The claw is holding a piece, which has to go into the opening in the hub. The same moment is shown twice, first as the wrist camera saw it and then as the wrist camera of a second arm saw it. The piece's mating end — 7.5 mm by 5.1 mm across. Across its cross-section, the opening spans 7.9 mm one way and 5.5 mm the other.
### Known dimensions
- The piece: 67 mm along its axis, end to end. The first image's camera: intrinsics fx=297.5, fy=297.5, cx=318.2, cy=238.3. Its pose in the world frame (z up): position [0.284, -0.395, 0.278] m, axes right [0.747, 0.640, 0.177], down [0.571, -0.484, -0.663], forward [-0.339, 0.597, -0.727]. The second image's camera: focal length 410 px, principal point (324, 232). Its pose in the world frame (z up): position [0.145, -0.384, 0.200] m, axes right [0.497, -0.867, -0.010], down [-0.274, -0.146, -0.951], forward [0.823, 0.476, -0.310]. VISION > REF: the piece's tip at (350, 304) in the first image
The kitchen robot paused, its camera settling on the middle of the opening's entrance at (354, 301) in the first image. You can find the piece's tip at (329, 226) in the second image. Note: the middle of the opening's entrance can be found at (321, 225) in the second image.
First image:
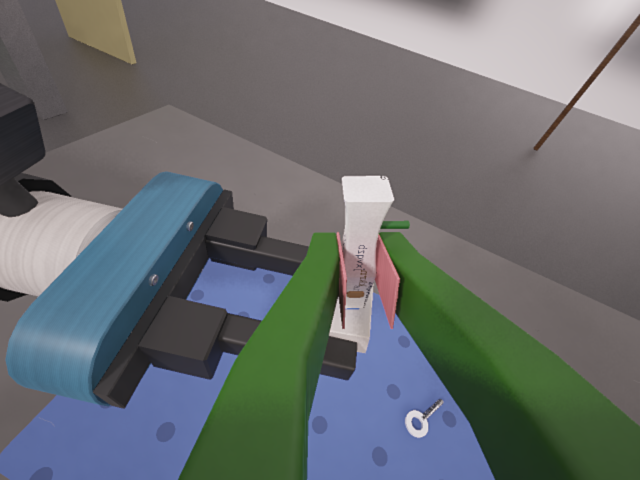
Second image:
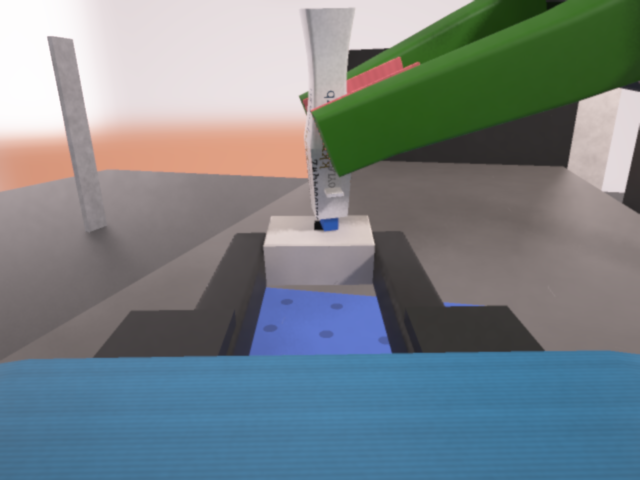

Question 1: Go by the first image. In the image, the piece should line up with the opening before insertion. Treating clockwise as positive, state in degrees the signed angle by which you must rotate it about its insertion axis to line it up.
+11°
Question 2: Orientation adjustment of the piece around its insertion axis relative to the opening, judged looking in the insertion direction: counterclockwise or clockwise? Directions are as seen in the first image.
clockwise
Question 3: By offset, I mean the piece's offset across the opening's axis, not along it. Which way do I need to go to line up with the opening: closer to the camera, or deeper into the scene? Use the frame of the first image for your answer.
Deeper into the scene.
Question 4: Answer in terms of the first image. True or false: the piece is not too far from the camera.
True
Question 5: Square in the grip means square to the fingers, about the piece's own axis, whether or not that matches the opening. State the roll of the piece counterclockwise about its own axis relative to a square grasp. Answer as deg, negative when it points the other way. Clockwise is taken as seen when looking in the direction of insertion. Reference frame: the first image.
0
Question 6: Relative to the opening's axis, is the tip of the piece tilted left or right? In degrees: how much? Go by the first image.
1° right
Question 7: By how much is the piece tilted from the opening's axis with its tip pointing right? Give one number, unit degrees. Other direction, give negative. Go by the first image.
+1
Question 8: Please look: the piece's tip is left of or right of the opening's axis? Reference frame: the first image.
left
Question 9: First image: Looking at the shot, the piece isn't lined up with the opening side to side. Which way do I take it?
Right
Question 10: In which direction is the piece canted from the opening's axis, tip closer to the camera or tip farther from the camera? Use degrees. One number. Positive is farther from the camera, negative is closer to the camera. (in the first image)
-1
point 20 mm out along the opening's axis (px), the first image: (359, 276)
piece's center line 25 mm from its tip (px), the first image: (355, 272)
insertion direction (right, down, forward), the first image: [-0.01, 0.69, 0.72]
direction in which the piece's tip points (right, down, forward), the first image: [0.00, 0.70, 0.71]
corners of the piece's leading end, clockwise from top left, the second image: (320, 222), (333, 220), (338, 230), (324, 231)
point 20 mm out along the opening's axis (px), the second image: (321, 171)
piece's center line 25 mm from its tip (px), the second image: (328, 157)
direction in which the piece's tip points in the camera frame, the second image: [0.02, 0.88, 0.48]
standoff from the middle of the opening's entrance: 0.0005 m
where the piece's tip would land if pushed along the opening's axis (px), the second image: (329, 227)
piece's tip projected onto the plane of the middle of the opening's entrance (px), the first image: (350, 305)
